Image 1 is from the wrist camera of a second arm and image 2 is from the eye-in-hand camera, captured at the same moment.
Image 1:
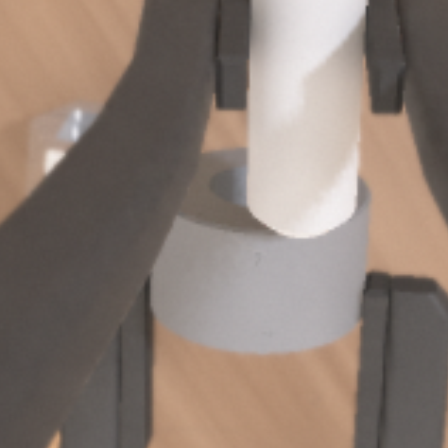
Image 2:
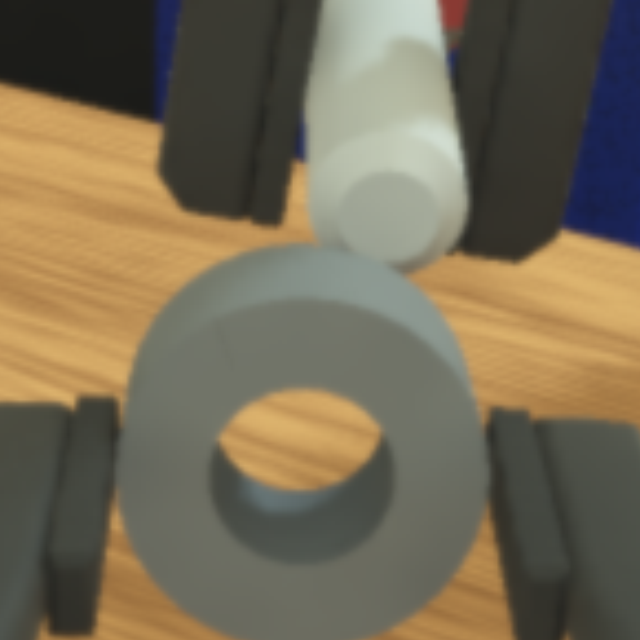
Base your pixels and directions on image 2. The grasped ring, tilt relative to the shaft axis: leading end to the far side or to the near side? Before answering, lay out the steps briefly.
Leading end at (299, 409)
10 mm back along its center line: (302, 473)
If it were straight, that would be at (300, 507)
The difference has a component of 32.1 px to the near side
At about 17.58 px/mm, that's 32.1 / 17.58 = 1.8 mm
Its tail end leans asin(1.8 / 10) = 10° that way, so its leading end points to the far side
=> far side
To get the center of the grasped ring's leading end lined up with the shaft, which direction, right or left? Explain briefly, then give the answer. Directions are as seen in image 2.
Leading end at (299, 409), shaft at (388, 217)
Gap along the axis ≈ 3.7 mm
Pushed straight on, it lands at (298, 377)
Its miss has a component of 97.1 px left
Scale that way ≈ 18.9 px/mm
Offset = 97.1 / 18.9 = 5.1 mm
=> right
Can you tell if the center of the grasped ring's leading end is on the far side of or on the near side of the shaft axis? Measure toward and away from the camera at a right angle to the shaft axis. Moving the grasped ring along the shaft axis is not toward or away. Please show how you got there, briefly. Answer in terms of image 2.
Image 2: leading end at (299, 409), shaft at (388, 217)
Image 1: leading end at (262, 186), shaft at (301, 218)
Let g be the gap along the axis, d the offset away from image 2's camera, and s the offset to the right in image 2
s ≈ -5.1 mm
In image 2 it looks 9.6 mm out along the axis: 0.42 g + 0.91 d + 0.04 s = 9.6
In image 1 it looks -2.6 mm out along the axis: 0.83 g - 0.55 d + 0.11 s = -2.6
Solving: g = 3.6 mm, d = 9.1 mm
=> far side
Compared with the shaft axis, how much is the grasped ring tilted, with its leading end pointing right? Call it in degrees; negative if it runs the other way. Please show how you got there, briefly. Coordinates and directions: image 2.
Leading end at (299, 409)
10 mm back along its center line: (302, 473)
If it were straight, that would be at (300, 507)
The difference has a component of 3.6 px right
At about 20.39 px/mm, that's 3.6 / 20.39 = 0.2 mm
Its tail end leans asin(0.2 / 10) = 1° that way, so its leading end points left
=> -1
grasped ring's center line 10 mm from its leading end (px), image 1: (257, 294)
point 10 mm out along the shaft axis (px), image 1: (297, 322)
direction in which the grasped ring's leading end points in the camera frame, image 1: [0.06, -0.96, -0.28]
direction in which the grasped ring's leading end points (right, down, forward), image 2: [-0.01, -0.32, 0.95]
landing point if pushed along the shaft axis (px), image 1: (263, 148)
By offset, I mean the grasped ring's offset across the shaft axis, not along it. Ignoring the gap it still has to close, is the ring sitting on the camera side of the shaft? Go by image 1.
No
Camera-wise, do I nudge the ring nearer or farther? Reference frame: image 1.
nearer
